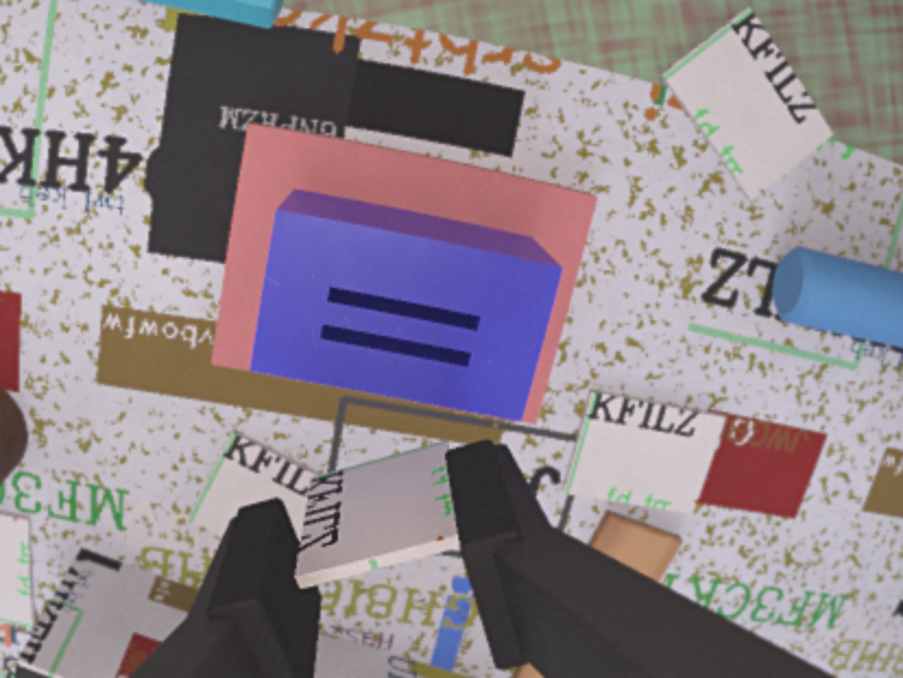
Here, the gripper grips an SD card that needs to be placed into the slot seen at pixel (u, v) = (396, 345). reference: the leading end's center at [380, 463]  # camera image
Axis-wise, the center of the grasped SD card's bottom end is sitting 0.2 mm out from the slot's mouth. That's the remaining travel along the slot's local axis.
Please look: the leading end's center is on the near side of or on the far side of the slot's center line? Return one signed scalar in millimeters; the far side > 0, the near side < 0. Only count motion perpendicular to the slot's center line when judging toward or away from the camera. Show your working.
Leading end at [380, 463], slot at [396, 345]
Gap along the axis ≈ 0.2 mm
Pushed straight in, it lands at [380, 463]
Its miss has a component of 117.3 px to the far side
Scale that way ≈ 5.67 px/mm
Offset = 117.3 / 5.67 = 20.7 mm
Answer: 20.7
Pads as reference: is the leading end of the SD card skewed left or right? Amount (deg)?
0°
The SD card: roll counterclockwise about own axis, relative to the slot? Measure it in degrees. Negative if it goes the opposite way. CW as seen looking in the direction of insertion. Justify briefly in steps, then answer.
Across its leading end, its midline runs from [313, 482] to [448, 444]
Matched to the slot, that would run from [310, 450] to [449, 476]
So it's rolled about 28° counterclockwise
Answer: 28
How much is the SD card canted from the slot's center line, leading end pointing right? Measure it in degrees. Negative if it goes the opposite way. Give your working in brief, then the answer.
Leading end at [380, 463]
30 mm back along its center line: [380, 555]
If it were straight, that would be at [380, 554]
The difference has a component of 0.1 px right
At about 7.26 px/mm, that's 0.1 / 7.26 = 0.0 mm
Its tail end leans asin(0.0 / 30) = 0° that way
Answer: 0
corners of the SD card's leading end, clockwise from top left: [311, 476], [446, 439], [450, 450], [315, 487]
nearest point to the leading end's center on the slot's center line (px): [396, 345]
